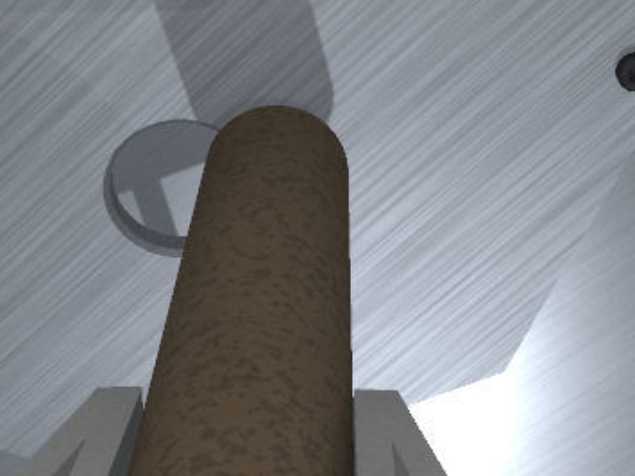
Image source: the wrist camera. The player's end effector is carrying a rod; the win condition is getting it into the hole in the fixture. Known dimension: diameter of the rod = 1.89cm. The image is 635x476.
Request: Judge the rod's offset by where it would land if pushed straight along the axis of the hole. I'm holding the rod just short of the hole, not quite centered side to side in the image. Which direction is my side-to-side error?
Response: Rightward.

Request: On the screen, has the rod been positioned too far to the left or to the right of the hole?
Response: It has been positioned too far to the right.

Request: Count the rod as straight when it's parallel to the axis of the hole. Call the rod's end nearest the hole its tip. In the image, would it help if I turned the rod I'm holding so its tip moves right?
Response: No

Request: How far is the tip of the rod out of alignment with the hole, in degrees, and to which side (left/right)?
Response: 4 degrees, right

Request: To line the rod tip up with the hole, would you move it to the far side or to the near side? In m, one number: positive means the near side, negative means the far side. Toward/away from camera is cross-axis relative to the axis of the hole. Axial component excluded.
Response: -0.0065

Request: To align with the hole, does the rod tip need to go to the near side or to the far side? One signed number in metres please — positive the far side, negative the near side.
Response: 0.0065

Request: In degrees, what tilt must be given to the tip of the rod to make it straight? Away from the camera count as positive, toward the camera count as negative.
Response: -4°

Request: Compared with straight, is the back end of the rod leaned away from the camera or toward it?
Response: Toward the camera
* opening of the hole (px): (181, 190)
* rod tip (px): (276, 172)
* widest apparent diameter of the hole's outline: 144 px
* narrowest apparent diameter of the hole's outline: 127 px
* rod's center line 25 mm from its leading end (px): (267, 256)
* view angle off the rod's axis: 23°
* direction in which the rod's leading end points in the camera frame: [-0.01, -0.34, 0.94]
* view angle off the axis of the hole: 27°
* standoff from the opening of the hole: 0.0077 m
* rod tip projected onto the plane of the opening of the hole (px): (275, 147)
